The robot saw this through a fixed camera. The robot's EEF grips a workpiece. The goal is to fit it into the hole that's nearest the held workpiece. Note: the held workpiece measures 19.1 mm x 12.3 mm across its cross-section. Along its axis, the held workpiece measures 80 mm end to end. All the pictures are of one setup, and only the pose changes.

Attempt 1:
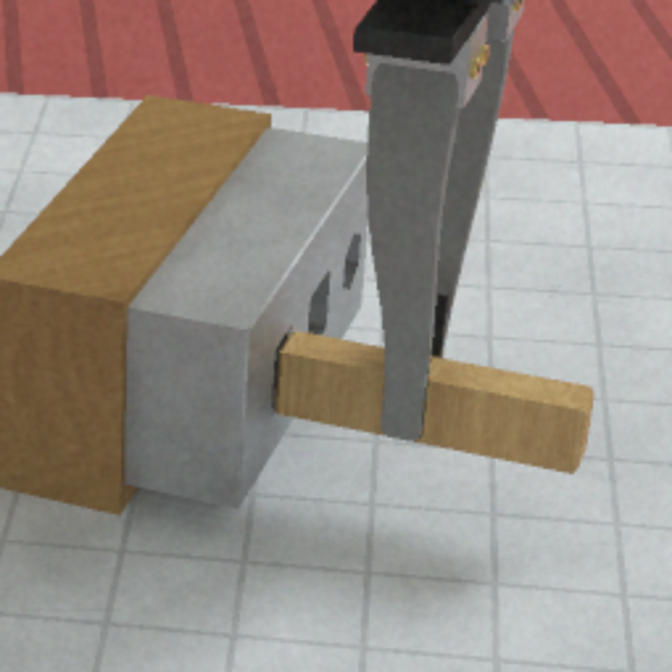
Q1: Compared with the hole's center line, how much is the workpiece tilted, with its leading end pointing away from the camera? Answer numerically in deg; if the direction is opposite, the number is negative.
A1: 0
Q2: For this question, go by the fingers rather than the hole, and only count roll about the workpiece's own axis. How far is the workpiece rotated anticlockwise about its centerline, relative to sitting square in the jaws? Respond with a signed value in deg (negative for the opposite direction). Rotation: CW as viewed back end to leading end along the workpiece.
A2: 0
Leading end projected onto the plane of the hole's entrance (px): [281, 371]

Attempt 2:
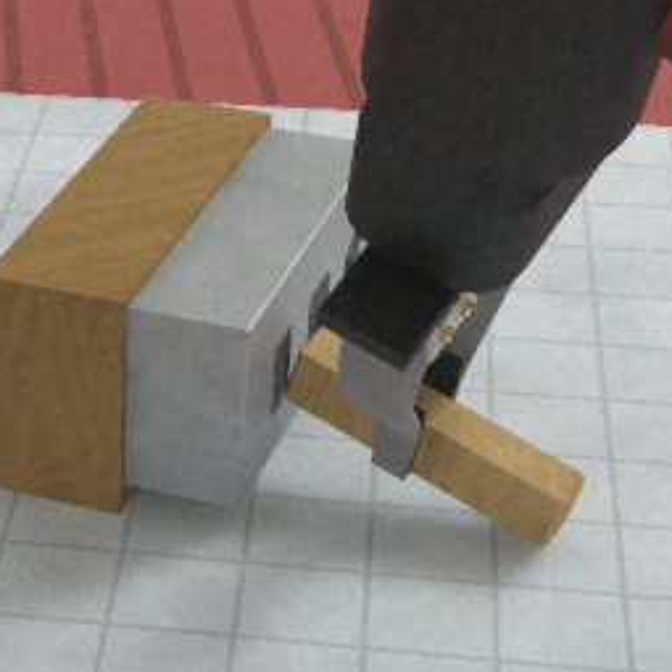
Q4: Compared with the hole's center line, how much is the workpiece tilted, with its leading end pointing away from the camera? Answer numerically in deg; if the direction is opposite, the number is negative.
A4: 0
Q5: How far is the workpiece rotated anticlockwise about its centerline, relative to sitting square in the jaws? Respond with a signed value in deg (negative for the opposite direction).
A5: -16
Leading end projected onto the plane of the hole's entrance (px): [290, 358]

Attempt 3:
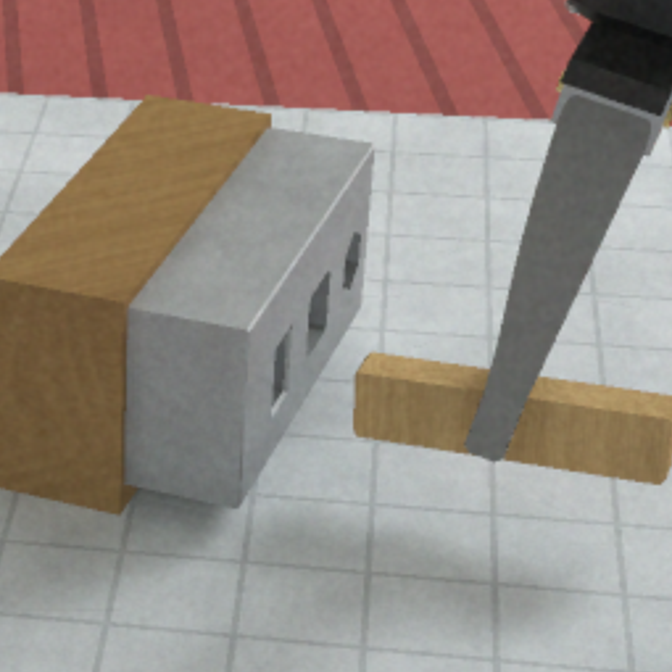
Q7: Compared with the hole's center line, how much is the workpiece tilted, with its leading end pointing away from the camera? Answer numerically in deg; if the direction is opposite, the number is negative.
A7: +2
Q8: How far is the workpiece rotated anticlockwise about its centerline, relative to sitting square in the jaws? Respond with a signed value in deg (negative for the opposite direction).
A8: -2
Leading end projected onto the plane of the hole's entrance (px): [281, 378]

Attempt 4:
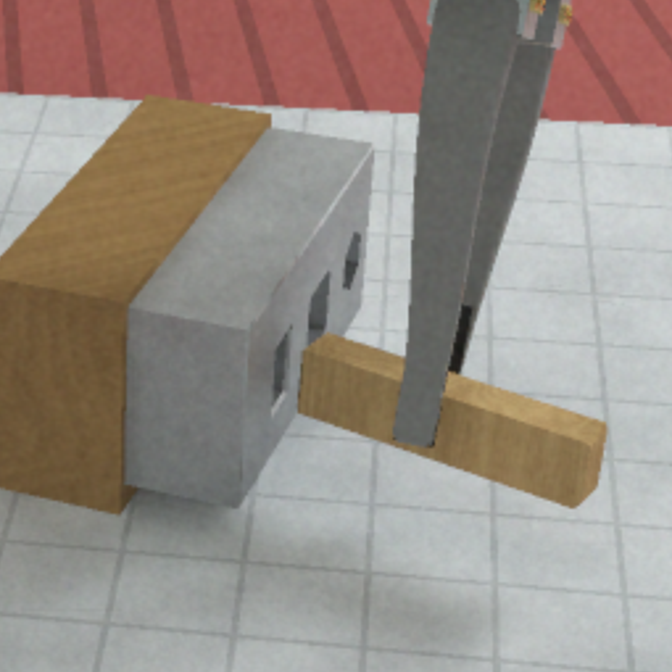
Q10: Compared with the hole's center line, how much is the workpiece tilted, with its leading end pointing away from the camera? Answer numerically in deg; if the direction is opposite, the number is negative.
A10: +11
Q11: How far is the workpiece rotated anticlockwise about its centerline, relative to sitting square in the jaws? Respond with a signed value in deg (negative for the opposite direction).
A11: +22
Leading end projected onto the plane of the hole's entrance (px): [281, 366]
